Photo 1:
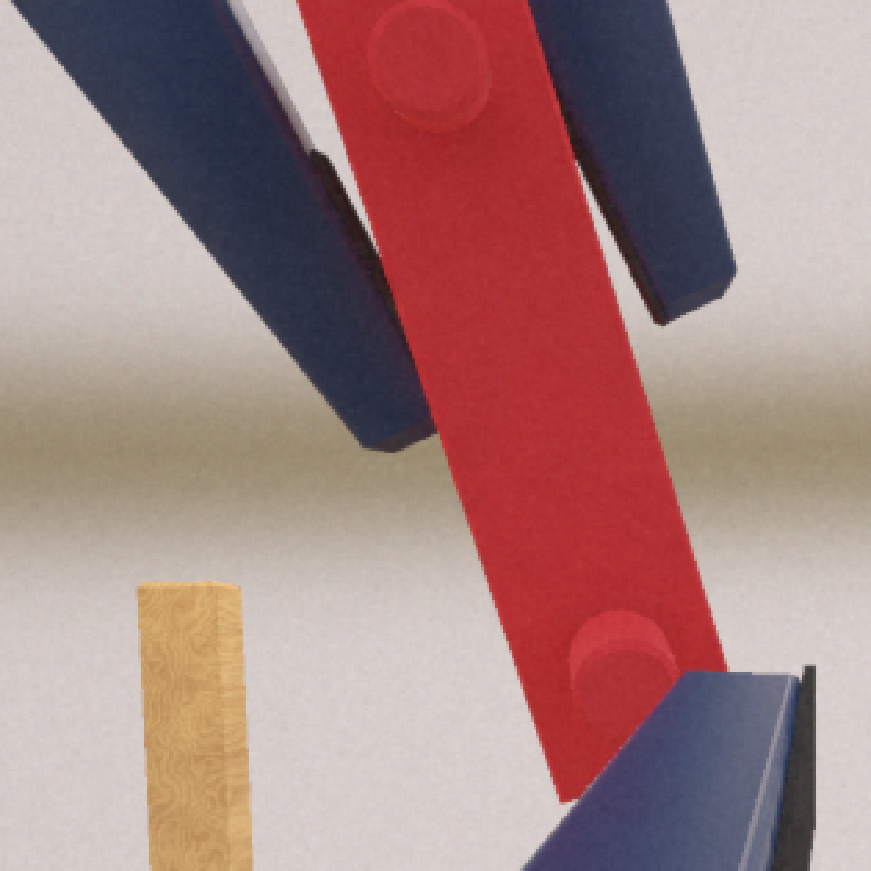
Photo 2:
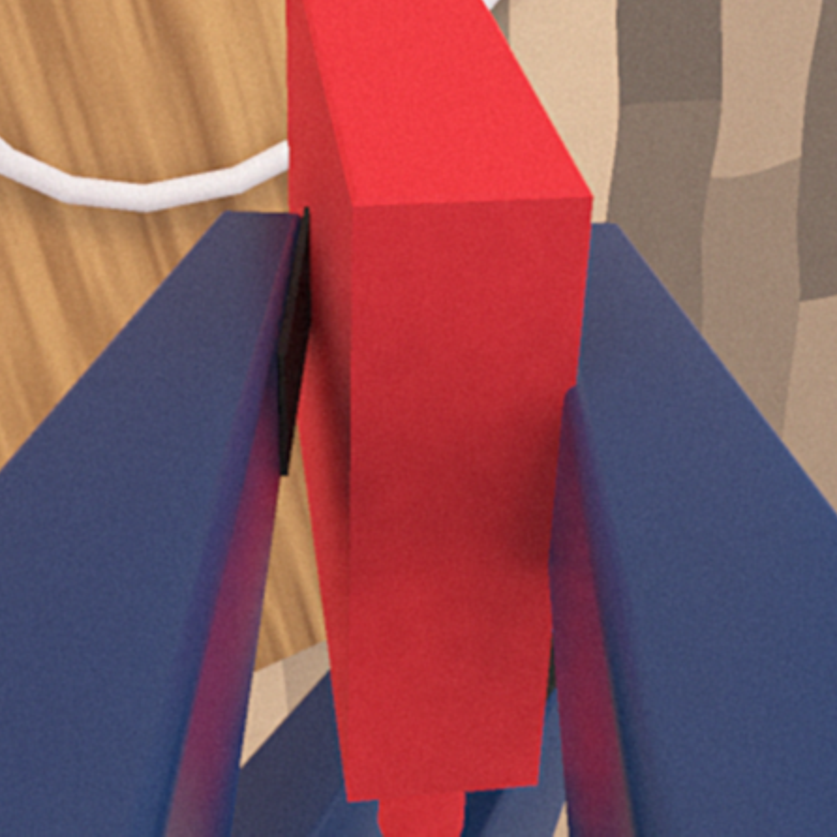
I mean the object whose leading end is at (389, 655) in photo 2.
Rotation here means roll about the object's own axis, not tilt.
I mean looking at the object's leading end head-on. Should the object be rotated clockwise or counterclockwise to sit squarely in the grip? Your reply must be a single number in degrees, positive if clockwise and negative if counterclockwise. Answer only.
-9
